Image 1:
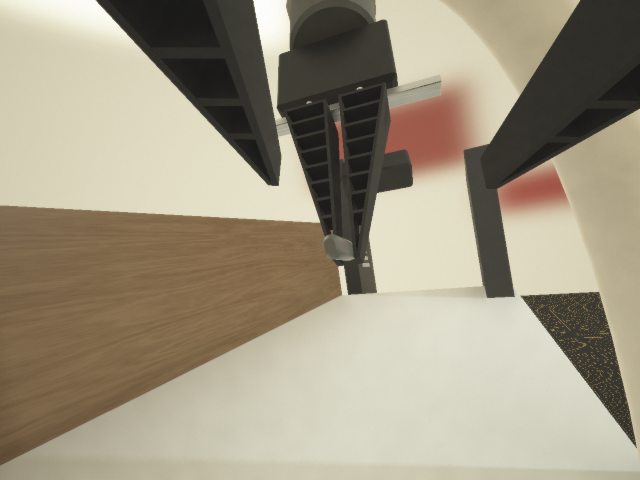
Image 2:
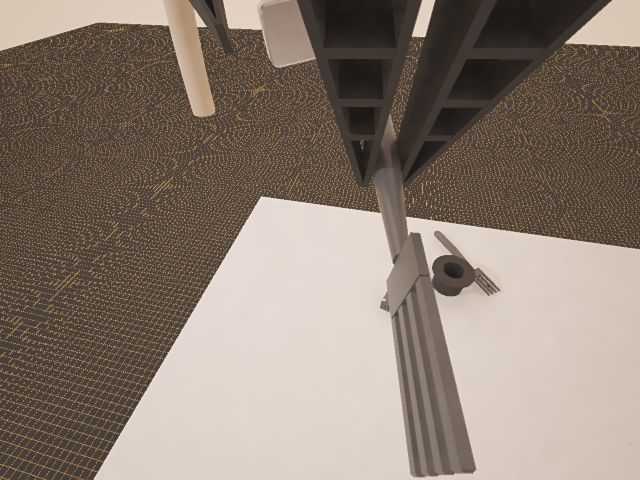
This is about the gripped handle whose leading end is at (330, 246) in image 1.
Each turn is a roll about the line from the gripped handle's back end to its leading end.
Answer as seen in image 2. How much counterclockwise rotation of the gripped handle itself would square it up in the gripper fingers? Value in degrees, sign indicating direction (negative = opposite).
6
